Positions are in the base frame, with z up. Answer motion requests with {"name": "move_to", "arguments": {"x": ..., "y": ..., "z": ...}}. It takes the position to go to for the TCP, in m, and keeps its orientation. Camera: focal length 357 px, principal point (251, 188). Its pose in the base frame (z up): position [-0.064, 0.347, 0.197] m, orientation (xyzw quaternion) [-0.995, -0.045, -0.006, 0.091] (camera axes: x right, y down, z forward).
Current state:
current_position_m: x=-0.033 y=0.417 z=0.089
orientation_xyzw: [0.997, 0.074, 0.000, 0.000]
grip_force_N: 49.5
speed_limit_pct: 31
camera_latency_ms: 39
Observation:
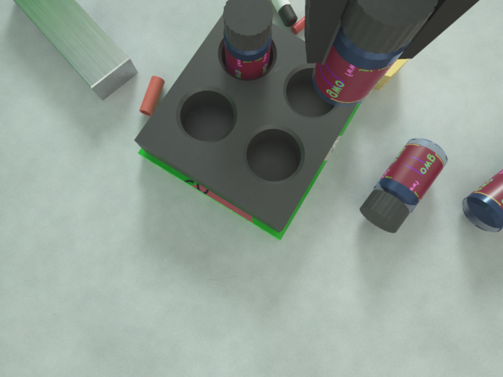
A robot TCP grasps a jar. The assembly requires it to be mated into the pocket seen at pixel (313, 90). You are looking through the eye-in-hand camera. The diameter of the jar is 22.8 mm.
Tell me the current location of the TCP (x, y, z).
x=-0.033 y=0.417 z=0.089
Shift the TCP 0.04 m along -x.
{"name": "move_to", "arguments": {"x": -0.073, "y": 0.417, "z": 0.089}}
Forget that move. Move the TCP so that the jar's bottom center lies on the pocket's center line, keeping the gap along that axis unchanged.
{"name": "move_to", "arguments": {"x": -0.037, "y": 0.433, "z": 0.089}}
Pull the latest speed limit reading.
31%
